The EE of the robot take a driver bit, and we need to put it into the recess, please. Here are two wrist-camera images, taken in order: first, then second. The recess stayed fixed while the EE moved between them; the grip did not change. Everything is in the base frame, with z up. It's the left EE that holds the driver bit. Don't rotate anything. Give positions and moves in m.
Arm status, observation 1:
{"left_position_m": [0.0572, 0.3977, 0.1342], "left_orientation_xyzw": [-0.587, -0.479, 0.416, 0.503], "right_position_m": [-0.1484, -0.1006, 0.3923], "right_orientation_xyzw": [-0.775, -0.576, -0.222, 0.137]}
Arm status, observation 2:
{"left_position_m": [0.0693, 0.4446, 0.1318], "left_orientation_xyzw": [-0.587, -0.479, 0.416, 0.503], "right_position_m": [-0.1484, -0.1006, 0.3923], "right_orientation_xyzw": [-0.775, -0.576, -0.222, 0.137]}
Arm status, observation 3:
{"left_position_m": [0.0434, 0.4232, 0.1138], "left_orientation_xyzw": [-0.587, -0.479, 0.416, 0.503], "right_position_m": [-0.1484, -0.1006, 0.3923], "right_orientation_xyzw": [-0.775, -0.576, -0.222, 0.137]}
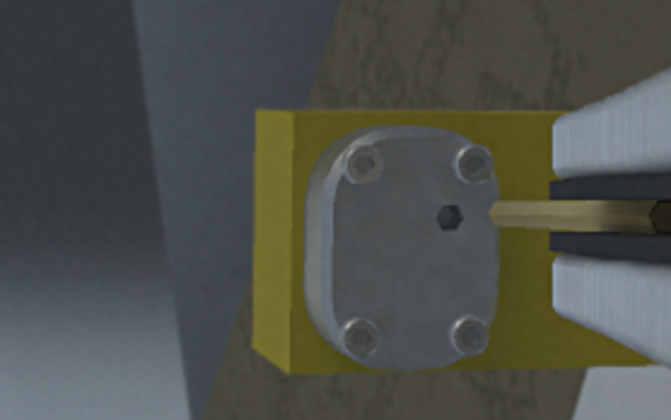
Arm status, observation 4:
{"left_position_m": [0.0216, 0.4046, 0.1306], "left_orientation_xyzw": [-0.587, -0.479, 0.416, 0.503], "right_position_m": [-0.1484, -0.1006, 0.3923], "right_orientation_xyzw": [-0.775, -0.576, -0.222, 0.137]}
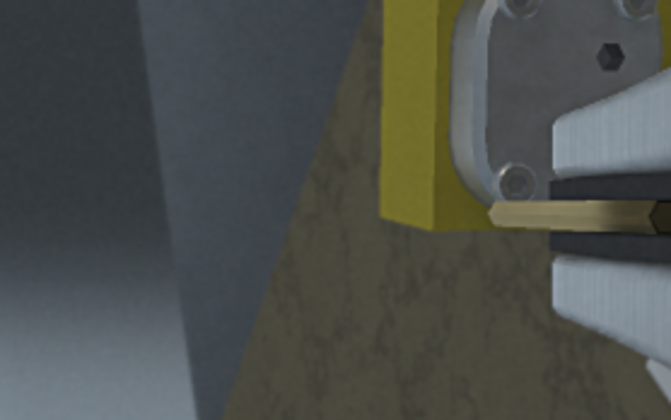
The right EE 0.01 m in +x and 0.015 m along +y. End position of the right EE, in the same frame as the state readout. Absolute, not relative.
[-0.1384, -0.0856, 0.3923]

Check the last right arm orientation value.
[-0.775, -0.576, -0.222, 0.137]
